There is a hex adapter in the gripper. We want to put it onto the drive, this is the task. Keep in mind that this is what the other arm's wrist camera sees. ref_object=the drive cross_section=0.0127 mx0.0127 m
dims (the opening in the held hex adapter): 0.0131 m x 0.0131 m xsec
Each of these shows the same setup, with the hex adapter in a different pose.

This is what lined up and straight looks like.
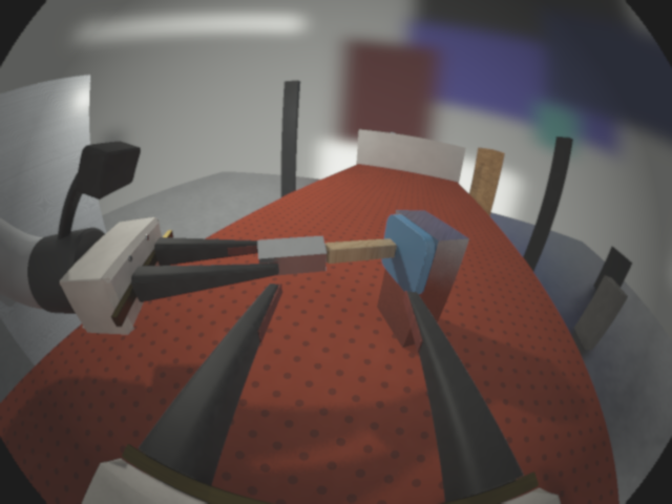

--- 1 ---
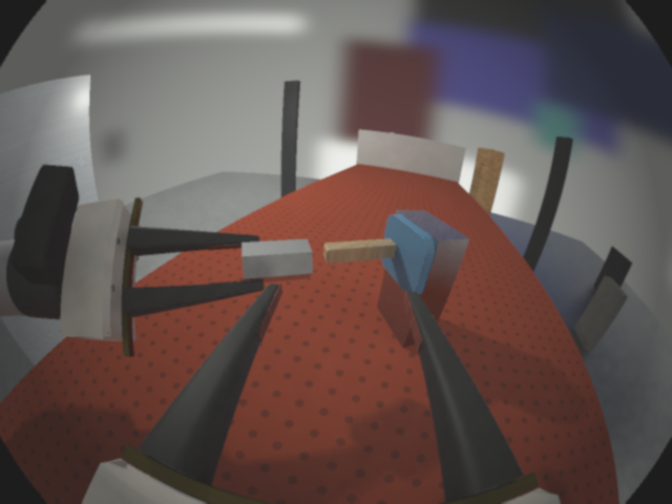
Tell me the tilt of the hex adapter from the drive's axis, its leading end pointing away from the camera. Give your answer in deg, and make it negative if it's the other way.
4
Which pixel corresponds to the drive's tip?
(325, 253)
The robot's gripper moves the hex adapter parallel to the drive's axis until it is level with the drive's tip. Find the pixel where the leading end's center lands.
(326, 257)
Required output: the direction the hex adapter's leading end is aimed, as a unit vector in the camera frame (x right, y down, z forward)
[0.94, -0.06, 0.35]
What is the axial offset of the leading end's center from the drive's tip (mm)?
14 mm

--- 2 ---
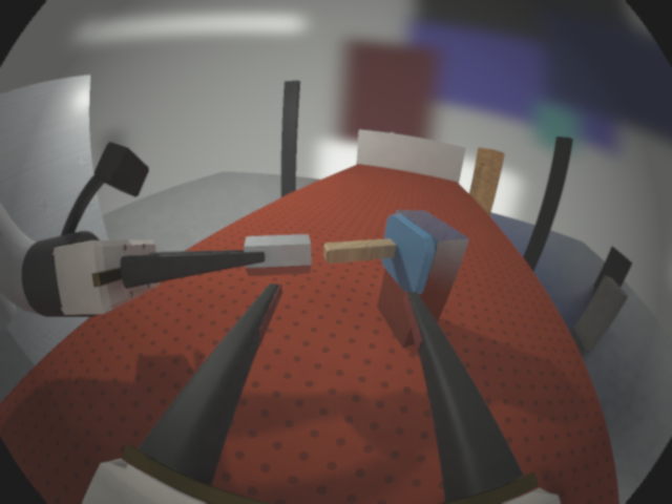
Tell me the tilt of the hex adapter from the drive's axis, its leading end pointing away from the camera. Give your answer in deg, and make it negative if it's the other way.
-3
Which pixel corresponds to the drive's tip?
(325, 253)
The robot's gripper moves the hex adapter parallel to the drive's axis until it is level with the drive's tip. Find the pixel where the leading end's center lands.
(324, 252)
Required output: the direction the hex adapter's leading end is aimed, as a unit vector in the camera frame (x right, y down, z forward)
[0.97, -0.04, 0.22]
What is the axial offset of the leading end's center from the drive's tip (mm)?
12 mm
